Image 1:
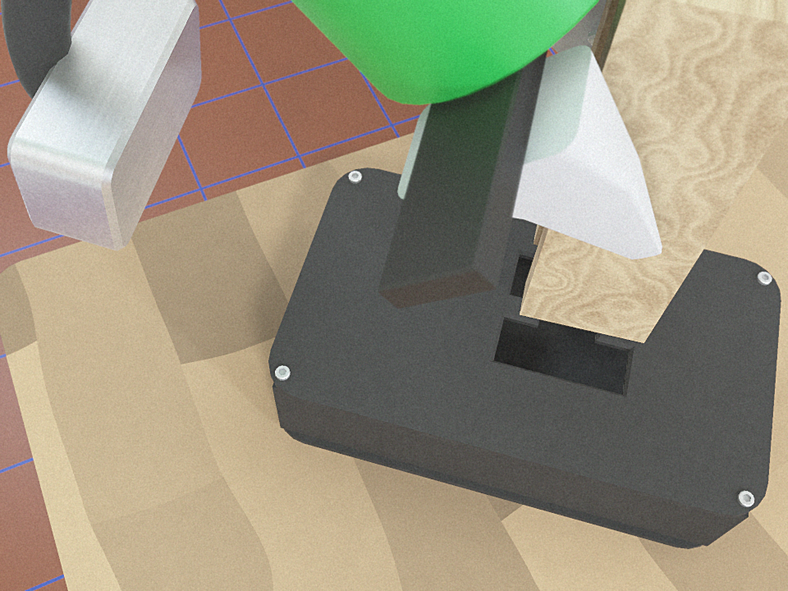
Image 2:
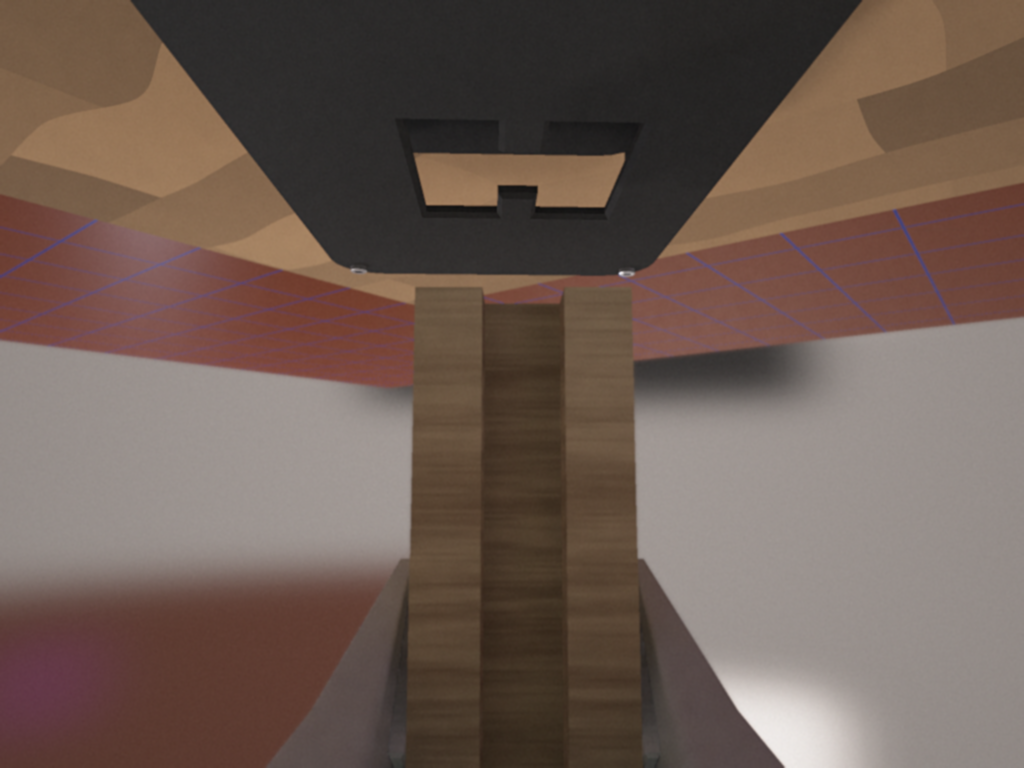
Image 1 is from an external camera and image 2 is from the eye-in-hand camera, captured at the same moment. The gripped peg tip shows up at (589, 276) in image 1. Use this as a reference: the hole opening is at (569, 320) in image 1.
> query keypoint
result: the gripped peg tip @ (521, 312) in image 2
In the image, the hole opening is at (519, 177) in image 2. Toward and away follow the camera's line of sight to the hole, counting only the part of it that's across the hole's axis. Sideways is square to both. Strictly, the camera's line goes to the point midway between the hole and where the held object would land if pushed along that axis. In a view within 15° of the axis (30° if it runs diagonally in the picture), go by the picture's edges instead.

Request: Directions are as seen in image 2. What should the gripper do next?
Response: It's lined up and straight, so slide it straight in.
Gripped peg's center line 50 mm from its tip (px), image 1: (643, 156)
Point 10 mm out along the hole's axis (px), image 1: (577, 303)
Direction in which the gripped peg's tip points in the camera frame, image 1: [-0.04, 0.49, 0.87]
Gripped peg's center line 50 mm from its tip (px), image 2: (522, 617)
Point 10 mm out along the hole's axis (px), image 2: (519, 233)
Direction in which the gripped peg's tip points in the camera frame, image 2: [0.00, -0.99, 0.13]
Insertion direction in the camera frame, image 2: [0.00, -0.99, 0.13]
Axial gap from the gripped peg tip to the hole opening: 24.0 mm
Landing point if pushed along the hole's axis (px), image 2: (521, 178)
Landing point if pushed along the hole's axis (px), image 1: (570, 319)

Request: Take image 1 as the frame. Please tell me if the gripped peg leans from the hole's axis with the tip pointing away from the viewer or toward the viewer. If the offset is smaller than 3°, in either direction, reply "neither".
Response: neither
